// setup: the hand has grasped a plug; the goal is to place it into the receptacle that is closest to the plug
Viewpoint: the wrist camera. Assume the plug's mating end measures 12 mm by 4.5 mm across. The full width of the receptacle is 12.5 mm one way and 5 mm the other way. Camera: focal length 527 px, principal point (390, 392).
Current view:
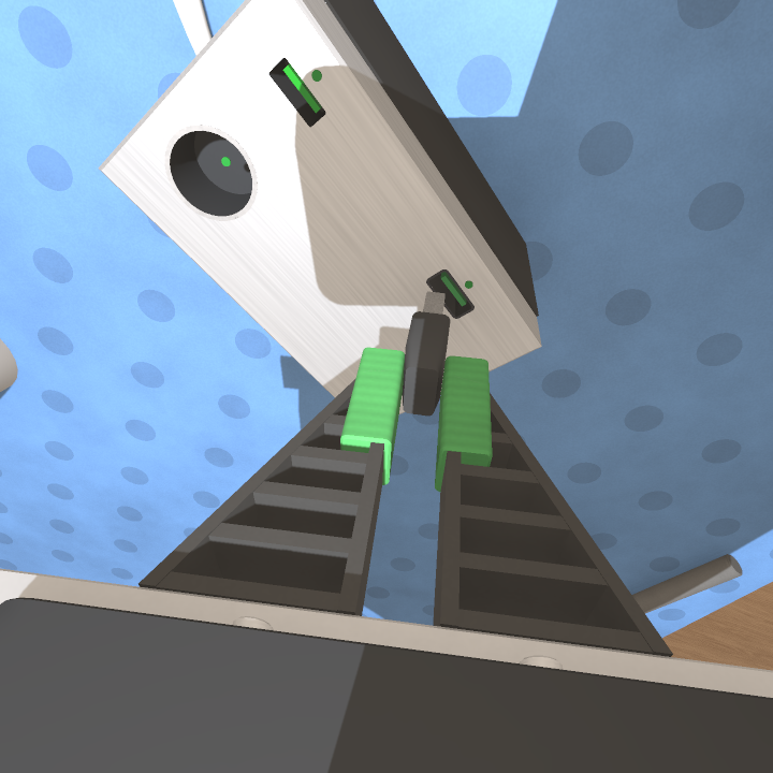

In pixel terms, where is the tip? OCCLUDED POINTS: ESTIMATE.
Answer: (433, 312)

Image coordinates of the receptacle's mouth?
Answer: (450, 294)

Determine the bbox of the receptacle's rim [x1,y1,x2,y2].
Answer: [428, 270, 472, 317]

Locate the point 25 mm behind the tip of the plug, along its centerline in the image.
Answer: (422, 378)

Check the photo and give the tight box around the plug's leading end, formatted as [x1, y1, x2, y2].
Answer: [422, 290, 445, 333]

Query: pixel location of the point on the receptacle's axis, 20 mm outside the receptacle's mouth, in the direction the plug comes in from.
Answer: (448, 341)

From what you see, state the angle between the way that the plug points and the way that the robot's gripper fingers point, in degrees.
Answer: 3°

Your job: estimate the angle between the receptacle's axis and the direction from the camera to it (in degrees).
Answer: 31°

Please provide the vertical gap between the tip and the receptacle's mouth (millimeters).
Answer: 4.6 mm

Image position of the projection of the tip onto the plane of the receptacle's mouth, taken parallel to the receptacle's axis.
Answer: (434, 302)

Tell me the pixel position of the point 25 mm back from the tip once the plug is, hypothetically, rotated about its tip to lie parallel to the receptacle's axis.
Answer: (427, 376)

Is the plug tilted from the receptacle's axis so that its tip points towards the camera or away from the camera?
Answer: towards

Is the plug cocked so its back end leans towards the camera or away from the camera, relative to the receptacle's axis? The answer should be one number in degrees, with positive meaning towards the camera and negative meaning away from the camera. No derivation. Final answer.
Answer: -2

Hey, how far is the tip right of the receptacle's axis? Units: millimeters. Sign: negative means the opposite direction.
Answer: -3.8

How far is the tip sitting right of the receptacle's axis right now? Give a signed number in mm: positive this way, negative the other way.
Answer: -3.8

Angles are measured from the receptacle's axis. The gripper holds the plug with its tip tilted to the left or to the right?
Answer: The tip is tilted to the right.

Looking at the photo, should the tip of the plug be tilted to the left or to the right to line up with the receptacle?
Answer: To the left.

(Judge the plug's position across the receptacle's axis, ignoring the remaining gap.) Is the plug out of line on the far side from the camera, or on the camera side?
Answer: On the far side from the camera, 2.6 mm.

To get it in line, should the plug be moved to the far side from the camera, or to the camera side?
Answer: To the camera side, 2.6 mm.

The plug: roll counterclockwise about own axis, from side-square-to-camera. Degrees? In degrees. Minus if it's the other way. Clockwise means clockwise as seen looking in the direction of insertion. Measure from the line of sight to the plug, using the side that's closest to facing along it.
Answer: 3

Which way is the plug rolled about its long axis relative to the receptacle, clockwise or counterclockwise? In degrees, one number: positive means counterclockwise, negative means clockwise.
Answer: -40
